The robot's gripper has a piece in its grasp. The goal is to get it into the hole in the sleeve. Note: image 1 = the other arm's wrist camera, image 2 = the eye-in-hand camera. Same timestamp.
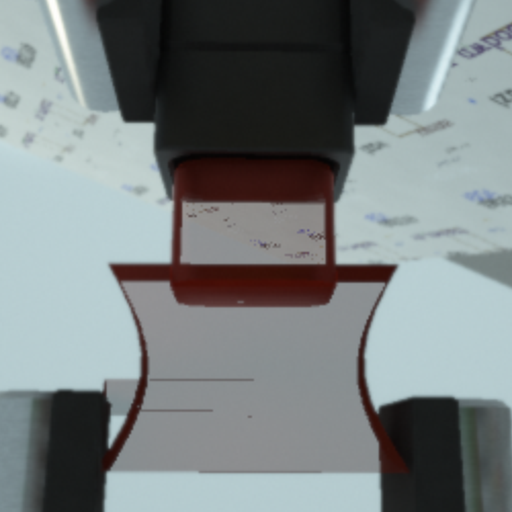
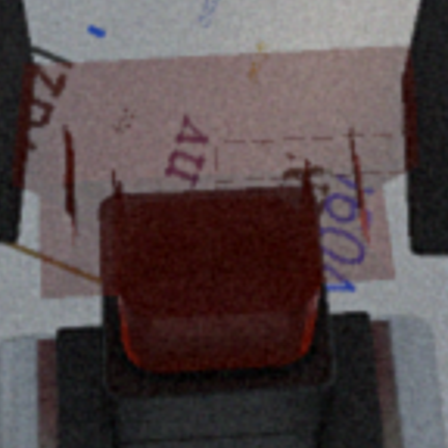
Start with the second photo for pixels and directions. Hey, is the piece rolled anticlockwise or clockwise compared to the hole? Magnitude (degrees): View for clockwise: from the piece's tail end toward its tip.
0.0°
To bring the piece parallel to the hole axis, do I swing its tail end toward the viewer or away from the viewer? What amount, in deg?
0.0°
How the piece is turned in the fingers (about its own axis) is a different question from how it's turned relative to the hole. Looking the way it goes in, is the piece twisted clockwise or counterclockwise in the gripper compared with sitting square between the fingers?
It's twisted counterclockwise in the gripper.
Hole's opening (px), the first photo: (253, 179)
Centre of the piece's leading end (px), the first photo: (253, 181)
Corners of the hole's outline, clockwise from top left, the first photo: (169, 154), (338, 156), (326, 200), (180, 199)
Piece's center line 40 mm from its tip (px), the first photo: (252, 469)
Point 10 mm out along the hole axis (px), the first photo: (252, 245)
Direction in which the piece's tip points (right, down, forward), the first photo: [0.00, -0.92, 0.39]
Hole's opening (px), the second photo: (214, 286)
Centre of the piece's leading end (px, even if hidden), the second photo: (214, 285)
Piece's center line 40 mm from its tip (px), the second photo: (216, 114)
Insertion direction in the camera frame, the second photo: [-0.01, 0.48, 0.87]
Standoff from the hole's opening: 0.2 mm
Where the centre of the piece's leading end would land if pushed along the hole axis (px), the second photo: (214, 286)
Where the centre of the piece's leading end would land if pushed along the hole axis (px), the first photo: (253, 179)
